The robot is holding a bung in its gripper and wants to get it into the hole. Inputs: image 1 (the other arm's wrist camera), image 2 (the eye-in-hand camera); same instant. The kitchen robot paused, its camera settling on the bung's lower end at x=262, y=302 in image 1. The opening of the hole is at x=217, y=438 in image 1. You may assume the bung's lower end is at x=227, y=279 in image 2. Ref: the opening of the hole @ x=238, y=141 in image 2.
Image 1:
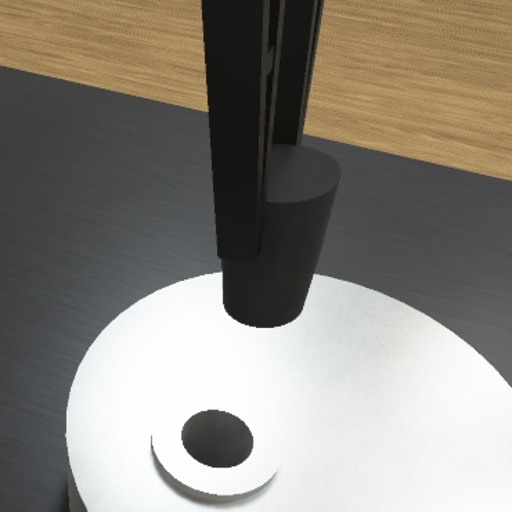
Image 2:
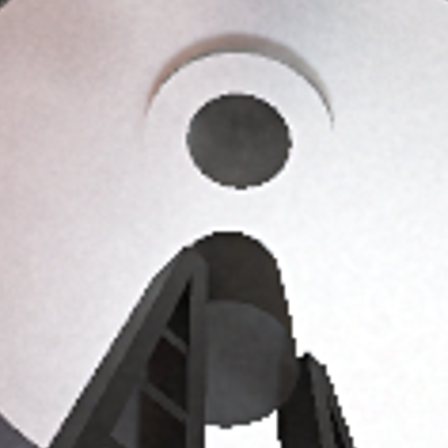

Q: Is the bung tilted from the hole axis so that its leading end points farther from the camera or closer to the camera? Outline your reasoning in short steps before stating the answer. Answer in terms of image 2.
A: If it were straight, the bung would be seen about 31° from end-on
It's seen about 25° from end-on
Its back end leans 31 - 25 = 6° closer to the camera, so its leading end points farther from the camera
Answer: Farther

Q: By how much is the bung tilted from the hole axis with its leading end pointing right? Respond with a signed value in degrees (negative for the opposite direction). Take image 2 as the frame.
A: -4

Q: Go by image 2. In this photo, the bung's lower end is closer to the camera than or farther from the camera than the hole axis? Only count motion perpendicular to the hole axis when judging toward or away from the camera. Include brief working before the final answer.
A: Image 2: leading end at x=227, y=279, hole at x=238, y=141
Image 1: leading end at x=262, y=302, hole at x=217, y=438
Let g be the gap along the axis, d the offset away from image 2's camera, and s the offset to the right in image 2
s ≈ 2.7 mm
In image 2 it looks 16.9 mm out along the axis: 0.43 g + 0.9 d - 0.01 s = 16.9
In image 1 it looks 24.0 mm out along the axis: 0.61 g + 0.36 d + 0.71 s = 24.0
Solving: g = 35.0 mm, d = 2.1 mm
Answer: Farther
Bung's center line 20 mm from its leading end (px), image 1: x=278, y=188
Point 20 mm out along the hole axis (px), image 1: x=236, y=375
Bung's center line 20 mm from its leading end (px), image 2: x=225, y=355
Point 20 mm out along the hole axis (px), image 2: x=223, y=204
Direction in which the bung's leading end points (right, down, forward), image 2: [-0.02, -0.23, 0.97]
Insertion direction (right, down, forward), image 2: [0.08, -0.32, 0.94]
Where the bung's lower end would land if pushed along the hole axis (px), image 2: x=253, y=158
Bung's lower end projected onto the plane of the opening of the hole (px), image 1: x=223, y=427

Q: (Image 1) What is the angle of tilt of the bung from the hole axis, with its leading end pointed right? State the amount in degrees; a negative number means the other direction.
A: 8

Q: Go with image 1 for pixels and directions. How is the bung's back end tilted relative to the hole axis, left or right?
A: Left

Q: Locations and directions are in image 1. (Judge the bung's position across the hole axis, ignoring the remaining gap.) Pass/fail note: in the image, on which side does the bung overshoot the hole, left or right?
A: Right

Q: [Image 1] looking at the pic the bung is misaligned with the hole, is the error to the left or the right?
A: to the right
